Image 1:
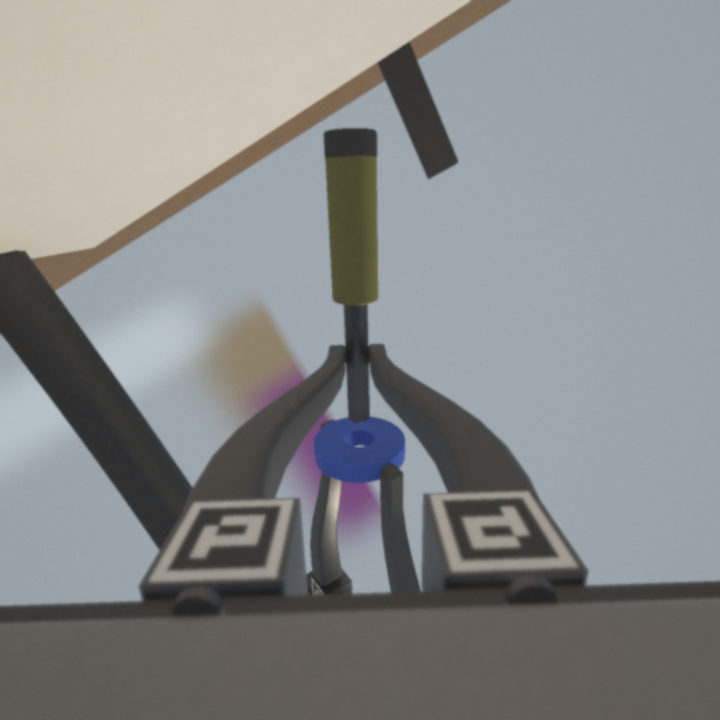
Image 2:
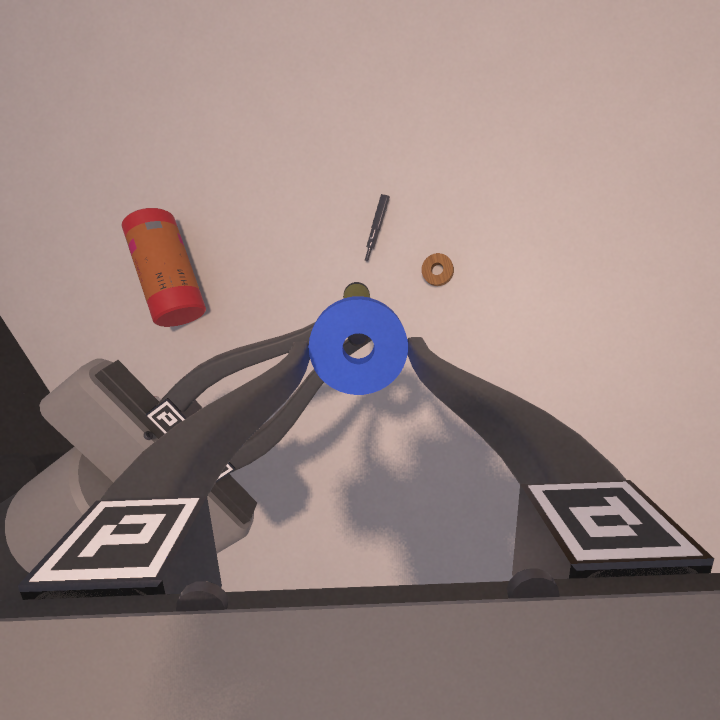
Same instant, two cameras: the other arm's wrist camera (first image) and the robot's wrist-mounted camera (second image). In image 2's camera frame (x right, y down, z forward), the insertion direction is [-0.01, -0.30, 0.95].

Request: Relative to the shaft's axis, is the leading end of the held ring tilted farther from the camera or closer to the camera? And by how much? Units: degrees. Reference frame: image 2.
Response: 0 degrees
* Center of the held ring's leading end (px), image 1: (359, 438)
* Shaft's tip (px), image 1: (359, 418)
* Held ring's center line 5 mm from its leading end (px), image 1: (359, 448)
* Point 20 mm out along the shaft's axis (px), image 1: (360, 459)
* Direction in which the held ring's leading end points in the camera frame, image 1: [-0.03, -0.93, -0.37]
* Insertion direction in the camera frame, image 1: [-0.03, -0.93, -0.37]
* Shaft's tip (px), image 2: (358, 337)
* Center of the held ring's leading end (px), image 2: (358, 343)
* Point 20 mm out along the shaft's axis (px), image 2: (358, 350)
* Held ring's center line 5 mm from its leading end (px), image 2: (358, 346)
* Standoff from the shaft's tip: 9 mm
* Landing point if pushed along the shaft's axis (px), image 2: (358, 337)
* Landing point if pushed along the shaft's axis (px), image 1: (358, 419)
